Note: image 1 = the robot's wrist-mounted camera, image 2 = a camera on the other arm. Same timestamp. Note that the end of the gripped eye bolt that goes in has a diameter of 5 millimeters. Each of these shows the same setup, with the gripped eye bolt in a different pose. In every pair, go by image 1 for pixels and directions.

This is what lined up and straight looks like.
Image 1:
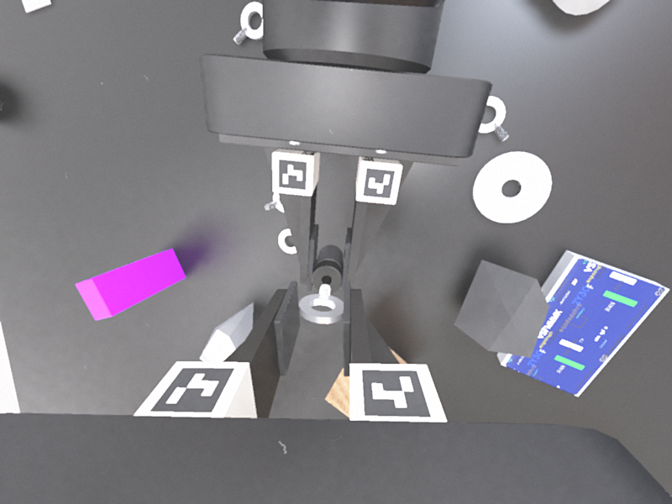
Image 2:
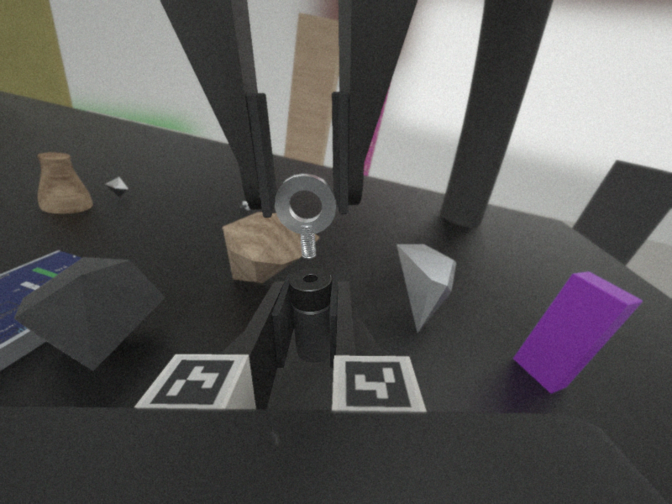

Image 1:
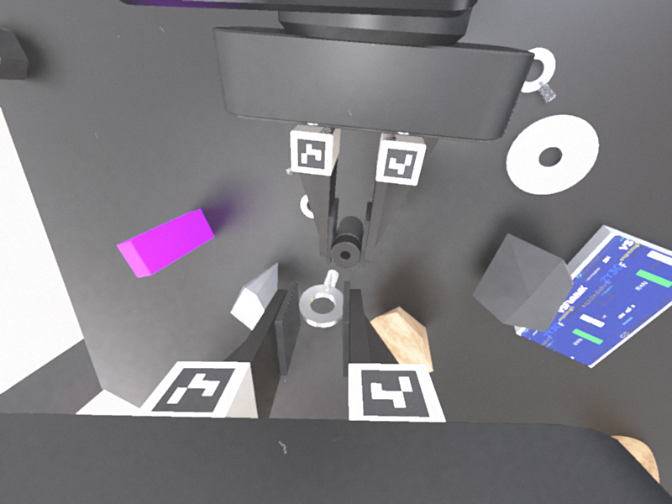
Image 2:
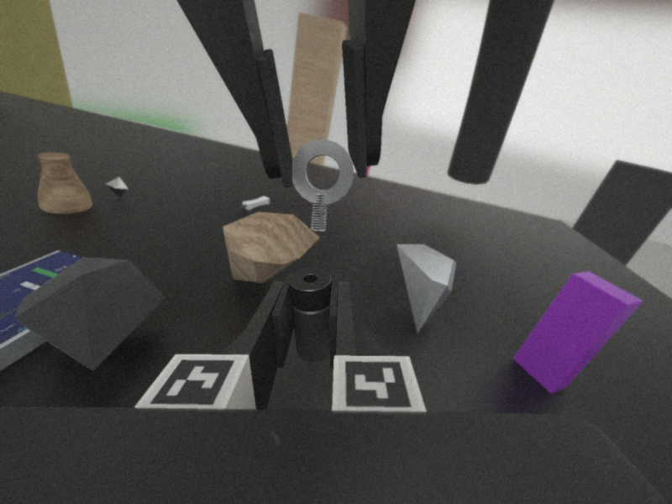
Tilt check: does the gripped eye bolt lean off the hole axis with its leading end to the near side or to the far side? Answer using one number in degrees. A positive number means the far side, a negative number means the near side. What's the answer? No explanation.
-16
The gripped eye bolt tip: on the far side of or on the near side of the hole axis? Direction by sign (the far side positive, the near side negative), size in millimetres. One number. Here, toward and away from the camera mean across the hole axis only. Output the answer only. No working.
-0.7
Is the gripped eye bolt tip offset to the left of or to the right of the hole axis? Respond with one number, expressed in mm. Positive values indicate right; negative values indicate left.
-3.8
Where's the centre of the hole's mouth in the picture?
[345, 255]

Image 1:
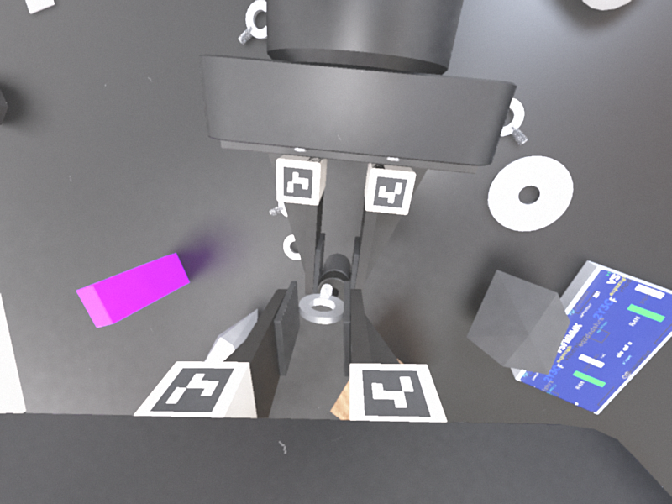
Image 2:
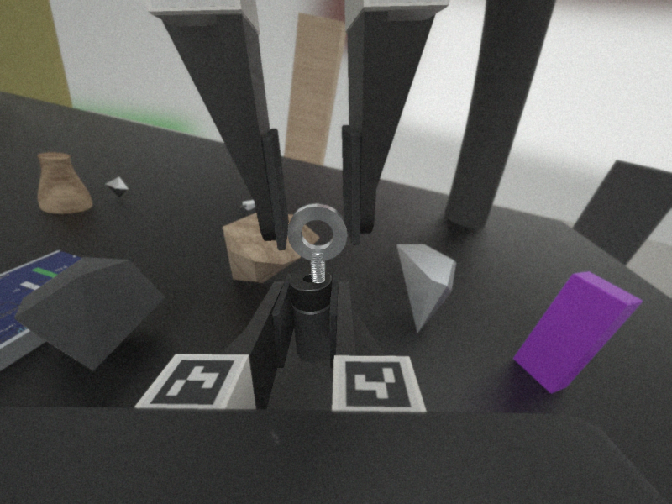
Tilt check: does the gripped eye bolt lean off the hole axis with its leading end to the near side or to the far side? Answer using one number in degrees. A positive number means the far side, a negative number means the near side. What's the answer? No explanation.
0
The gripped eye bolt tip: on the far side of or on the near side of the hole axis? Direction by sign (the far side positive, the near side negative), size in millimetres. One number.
-2.0
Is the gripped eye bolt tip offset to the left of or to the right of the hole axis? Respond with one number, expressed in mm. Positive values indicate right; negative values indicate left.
-3.2
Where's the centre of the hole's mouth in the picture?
[333, 292]
